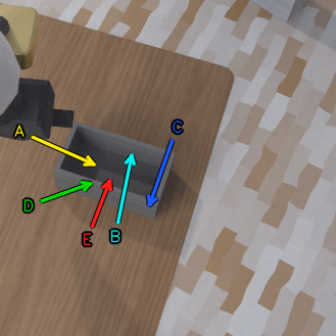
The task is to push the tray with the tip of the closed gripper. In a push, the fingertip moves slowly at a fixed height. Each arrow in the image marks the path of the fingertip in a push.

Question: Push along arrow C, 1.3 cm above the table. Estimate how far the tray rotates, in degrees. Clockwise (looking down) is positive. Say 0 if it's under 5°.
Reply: 51
